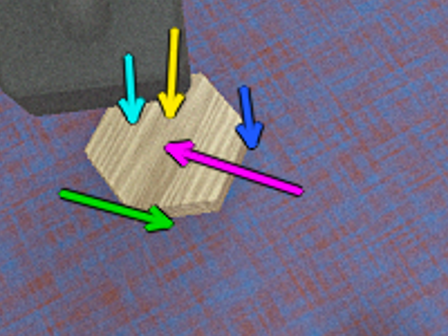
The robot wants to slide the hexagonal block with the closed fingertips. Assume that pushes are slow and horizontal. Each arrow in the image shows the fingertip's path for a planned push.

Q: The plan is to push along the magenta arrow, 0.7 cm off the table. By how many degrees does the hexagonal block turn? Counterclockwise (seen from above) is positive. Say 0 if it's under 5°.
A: 0
